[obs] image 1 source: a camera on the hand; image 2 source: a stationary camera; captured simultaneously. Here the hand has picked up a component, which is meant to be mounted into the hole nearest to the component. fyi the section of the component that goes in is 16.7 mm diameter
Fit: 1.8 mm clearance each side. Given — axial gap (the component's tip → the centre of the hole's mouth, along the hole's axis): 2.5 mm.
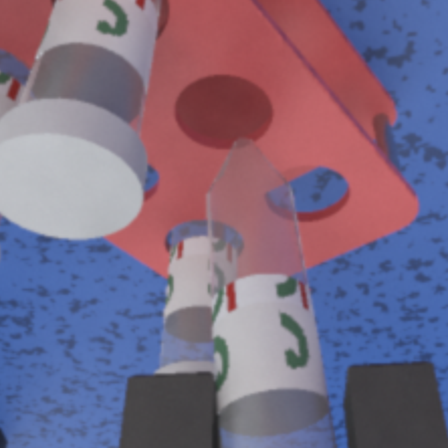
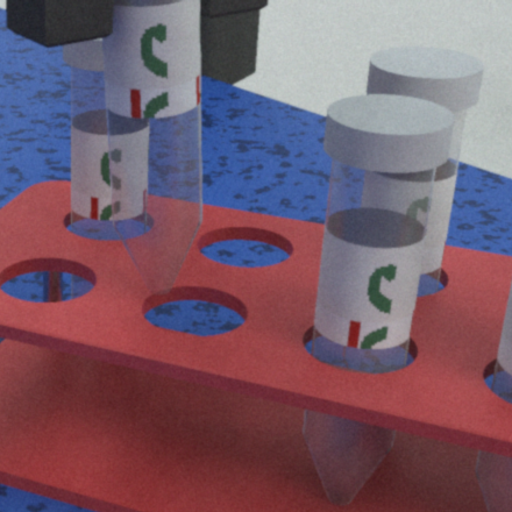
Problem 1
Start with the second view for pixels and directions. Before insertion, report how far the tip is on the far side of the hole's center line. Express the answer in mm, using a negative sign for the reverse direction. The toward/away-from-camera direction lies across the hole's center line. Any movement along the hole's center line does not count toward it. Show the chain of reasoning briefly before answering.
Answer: The second view: tip at [159, 289], hole at [194, 310]
The first view: tip at [243, 145], hole at [224, 114]
Let g be the gap along the axis, d the offset away from the second view's camera, and s the offset to the right in the second view
s ≈ -6.8 mm
In the second view it looks 3.6 mm out along the axis: 0.88 g + 0.47 d + 0.01 s = 3.6
In the first view it looks 4.3 mm across the axis (right is positive): -0.51 d - 0.86 s = 4.3
Solving: g = 2.5 mm, d = 3.0 mm
Answer: +3.0
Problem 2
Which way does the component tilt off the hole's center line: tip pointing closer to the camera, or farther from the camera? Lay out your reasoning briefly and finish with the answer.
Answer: Tip at [159, 289]
50 mm back along its center line: [150, 37]
If it were straight, that would be at [169, 33]
The difference has a component of 3.8 px closer to the camera
At about 1.59 px/mm, that's 3.8 / 1.59 = 2.4 mm
Its tail end leans asin(2.4 / 50) = 3° that way, so its tip points farther from the camera
Answer: Farther
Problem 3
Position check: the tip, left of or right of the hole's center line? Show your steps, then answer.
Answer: Tip at [159, 289], hole at [194, 310]
Gap along the axis ≈ 2.5 mm
Pushed straight in, it lands at [159, 301]
Its miss has a component of 35.7 px left
Scale that way ≈ 5.23 px/mm
Offset = 35.7 / 5.23 = 6.8 mm
Answer: Left
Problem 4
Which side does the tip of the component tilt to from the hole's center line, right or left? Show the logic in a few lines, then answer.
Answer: Tip at [159, 289]
50 mm back along its center line: [150, 37]
If it were straight, that would be at [169, 33]
The difference has a component of 18.0 px left
At about 5.82 px/mm, that's 18.0 / 5.82 = 3.1 mm
Its tail end leans asin(3.1 / 50) = 4° that way, so its tip points right
Answer: Right
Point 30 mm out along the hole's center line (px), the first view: [220, 229]
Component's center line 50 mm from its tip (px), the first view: [268, 364]
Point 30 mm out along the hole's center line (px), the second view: [202, 163]
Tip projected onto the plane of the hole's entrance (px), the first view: [243, 136]
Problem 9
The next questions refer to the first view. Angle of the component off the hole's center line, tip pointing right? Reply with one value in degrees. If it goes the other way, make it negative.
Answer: -4
